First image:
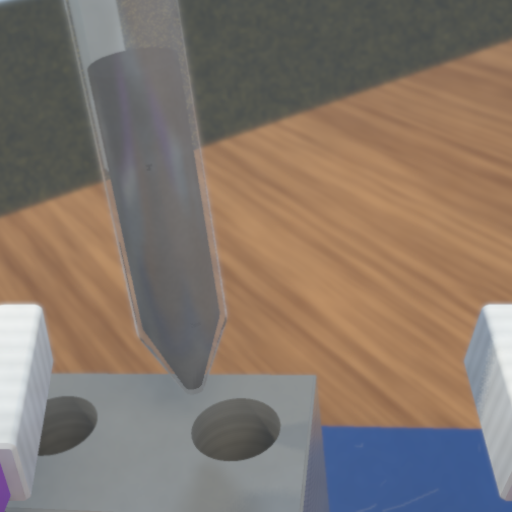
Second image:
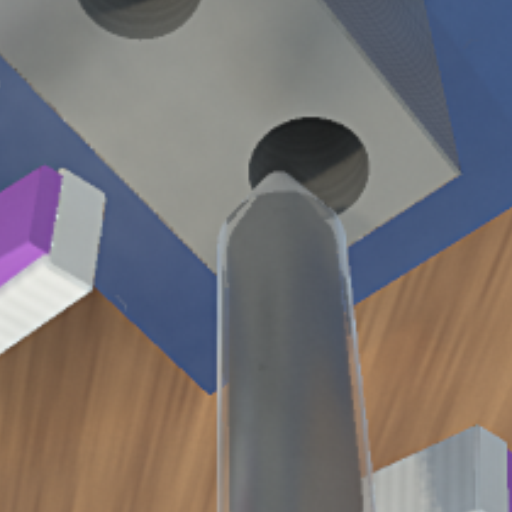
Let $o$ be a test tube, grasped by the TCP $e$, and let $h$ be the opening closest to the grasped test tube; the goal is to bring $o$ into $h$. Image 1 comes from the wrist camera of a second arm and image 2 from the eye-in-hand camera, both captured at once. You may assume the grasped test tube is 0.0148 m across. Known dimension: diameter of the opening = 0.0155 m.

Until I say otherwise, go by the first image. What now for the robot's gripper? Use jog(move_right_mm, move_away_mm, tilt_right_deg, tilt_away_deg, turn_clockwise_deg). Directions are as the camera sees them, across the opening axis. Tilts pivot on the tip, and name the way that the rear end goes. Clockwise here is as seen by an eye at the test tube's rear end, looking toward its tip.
jog(5.8, -0.9, 0, 0, 0)
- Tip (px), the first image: (193, 387)
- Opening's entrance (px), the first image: (235, 428)
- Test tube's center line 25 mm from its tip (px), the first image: (169, 259)
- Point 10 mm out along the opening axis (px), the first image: (228, 382)
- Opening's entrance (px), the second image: (308, 171)
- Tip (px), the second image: (278, 184)
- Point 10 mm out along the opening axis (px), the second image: (312, 214)
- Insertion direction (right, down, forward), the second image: [0.00, -0.69, 0.73]
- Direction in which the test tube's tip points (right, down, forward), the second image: [0.00, -0.68, 0.73]
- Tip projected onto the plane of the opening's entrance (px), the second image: (276, 143)
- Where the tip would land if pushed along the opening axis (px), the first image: (201, 430)
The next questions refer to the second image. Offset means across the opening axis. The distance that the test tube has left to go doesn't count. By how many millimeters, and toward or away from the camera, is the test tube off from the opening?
4 mm toward the camera.
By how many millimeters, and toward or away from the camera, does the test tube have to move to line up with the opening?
4 mm away from the camera.
